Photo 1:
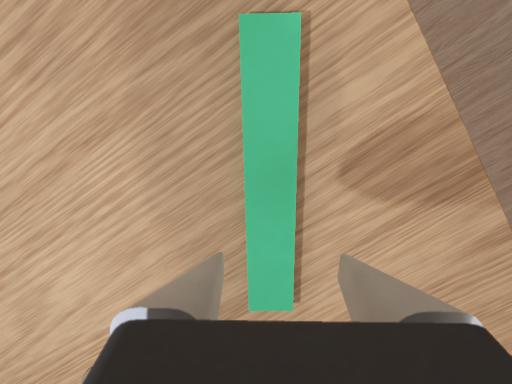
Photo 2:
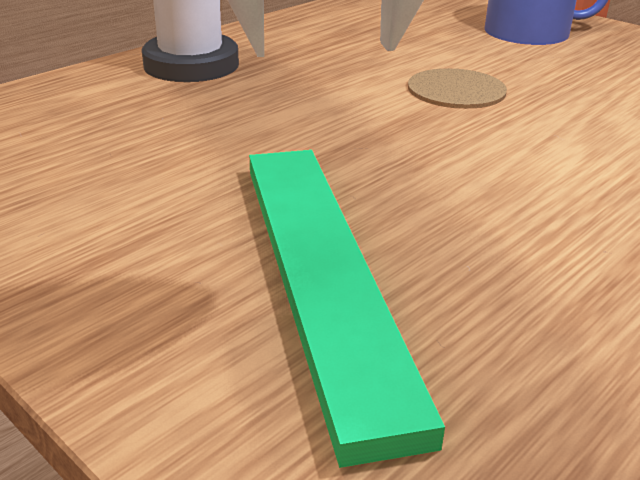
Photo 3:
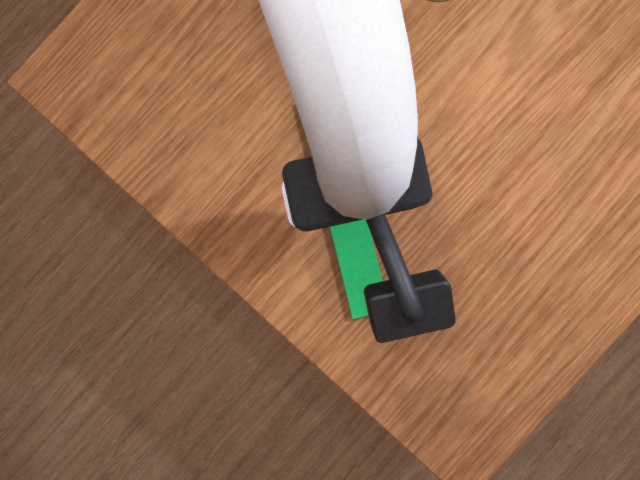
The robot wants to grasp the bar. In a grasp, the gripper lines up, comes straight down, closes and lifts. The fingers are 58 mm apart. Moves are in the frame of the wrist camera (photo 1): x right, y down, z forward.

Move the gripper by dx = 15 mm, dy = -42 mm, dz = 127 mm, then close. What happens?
A finger hits the bar on the way in.
